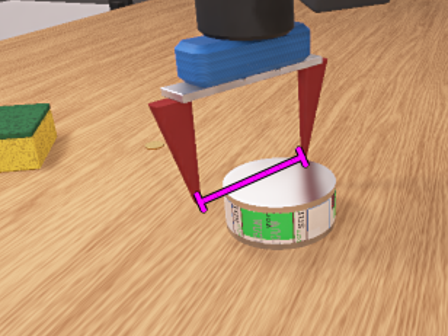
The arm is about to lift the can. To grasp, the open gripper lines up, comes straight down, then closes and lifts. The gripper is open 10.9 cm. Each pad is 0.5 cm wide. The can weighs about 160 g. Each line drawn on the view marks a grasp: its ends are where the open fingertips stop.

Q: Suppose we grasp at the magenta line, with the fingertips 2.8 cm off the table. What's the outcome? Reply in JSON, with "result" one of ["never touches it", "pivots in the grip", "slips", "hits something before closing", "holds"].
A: {"result": "slips"}
